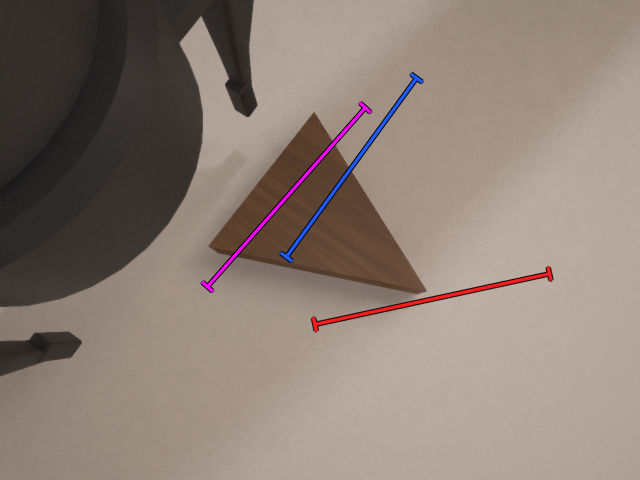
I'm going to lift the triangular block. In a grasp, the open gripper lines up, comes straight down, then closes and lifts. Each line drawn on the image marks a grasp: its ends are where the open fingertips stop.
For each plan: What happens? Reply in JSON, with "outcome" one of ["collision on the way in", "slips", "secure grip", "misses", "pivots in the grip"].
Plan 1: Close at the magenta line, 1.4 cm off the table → {"outcome": "secure grip"}
